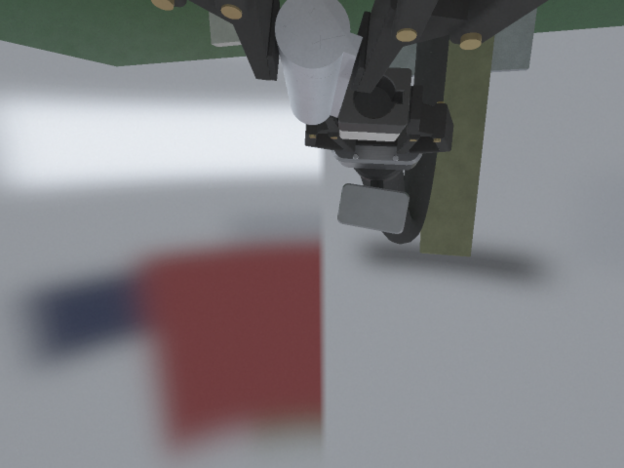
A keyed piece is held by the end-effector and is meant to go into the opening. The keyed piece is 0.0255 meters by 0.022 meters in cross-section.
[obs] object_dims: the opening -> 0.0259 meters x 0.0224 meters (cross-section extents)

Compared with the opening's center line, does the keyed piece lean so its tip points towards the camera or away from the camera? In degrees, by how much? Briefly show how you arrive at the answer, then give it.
Tip at (312, 102)
50 mm back along its center line: (312, 63)
If it were straight, that would be at (298, 62)
The difference has a component of 1.7 px towards the camera
At about 2.84 px/mm, that's 1.7 / 2.84 = 0.6 mm
Its tail end leans asin(0.6 / 50) = 1° that way, so its tip points away from the camera
Final answer: Away, 1°

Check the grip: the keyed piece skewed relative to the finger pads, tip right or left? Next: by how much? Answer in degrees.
Right, 1°

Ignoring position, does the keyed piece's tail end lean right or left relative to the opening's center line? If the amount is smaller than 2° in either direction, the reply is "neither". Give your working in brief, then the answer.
Tip at (312, 102)
50 mm back along its center line: (312, 63)
If it were straight, that would be at (298, 62)
The difference has a component of 13.6 px right
At about 2.74 px/mm, that's 13.6 / 2.74 = 5.0 mm
Its tail end leans asin(5.0 / 50) = 6° that way, so its tip points left
Final answer: Right

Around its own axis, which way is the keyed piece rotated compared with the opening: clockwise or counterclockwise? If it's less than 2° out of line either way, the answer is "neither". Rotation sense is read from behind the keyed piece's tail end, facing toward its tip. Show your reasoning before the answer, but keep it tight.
Across its tip, its midline runs from (288, 94) to (335, 111)
Matched to the opening, that would run from (286, 100) to (337, 104)
So it's rolled about 15° clockwise
Final answer: Clockwise

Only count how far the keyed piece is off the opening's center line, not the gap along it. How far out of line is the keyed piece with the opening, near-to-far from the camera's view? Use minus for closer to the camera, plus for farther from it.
-4.8 mm

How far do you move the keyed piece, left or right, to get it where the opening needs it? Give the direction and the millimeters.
32.2 mm right
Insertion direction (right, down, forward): [0.08, -0.07, 0.99]
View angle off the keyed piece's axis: 15°
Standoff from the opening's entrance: 10.4 mm
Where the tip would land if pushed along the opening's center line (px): (314, 108)
